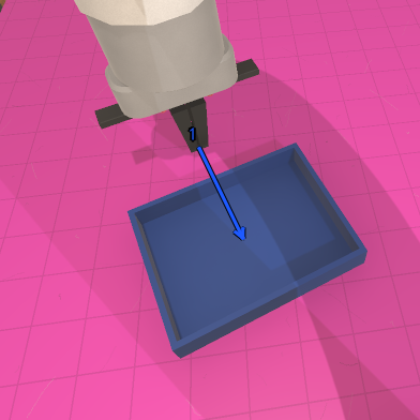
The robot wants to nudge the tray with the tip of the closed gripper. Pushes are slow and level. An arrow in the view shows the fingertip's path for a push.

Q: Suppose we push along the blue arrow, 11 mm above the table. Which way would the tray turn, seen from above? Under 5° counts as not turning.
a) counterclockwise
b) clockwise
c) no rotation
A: c
